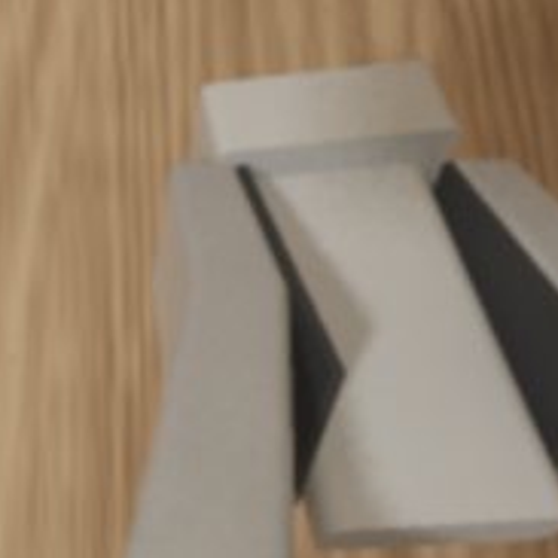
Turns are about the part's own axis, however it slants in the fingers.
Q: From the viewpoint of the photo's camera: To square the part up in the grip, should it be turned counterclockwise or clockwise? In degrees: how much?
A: 8° clockwise
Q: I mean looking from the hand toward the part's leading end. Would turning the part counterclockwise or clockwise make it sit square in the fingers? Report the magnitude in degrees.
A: 8° clockwise
